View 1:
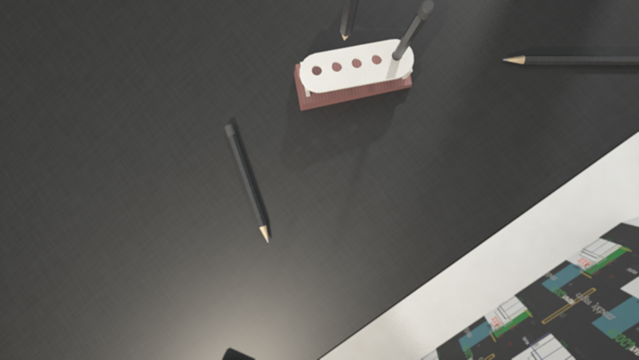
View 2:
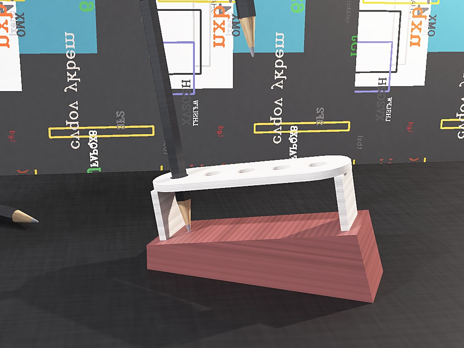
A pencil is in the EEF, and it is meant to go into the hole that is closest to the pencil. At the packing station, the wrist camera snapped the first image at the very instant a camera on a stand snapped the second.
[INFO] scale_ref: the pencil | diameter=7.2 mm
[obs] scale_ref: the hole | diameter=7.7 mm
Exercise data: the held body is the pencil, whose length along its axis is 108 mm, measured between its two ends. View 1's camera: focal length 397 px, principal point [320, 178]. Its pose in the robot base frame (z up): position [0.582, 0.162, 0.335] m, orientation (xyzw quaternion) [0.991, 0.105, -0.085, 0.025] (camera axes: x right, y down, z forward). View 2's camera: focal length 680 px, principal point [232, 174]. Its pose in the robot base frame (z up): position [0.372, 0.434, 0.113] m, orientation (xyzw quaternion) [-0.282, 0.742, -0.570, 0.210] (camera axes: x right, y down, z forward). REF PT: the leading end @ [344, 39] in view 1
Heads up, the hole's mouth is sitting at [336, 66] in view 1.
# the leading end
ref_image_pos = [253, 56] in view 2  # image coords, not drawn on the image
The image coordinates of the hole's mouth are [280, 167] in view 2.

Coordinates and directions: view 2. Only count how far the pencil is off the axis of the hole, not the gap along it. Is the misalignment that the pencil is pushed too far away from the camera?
No
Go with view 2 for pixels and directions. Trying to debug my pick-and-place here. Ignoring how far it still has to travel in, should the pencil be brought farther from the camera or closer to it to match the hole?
Farther
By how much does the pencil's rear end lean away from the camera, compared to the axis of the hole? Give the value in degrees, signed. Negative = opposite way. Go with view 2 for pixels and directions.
0
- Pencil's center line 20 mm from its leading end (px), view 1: [346, 27]
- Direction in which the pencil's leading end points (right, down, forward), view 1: [0.00, 0.00, 1.00]
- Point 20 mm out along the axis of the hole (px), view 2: [273, 118]
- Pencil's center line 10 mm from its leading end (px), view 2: [249, 30]
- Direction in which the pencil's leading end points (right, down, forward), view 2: [0.16, 0.97, 0.20]
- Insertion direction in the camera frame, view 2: [0.16, 0.97, 0.20]
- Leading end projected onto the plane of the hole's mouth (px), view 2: [270, 170]
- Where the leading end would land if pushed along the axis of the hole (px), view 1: [340, 61]
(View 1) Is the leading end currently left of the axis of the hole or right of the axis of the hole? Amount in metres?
0.002 m right
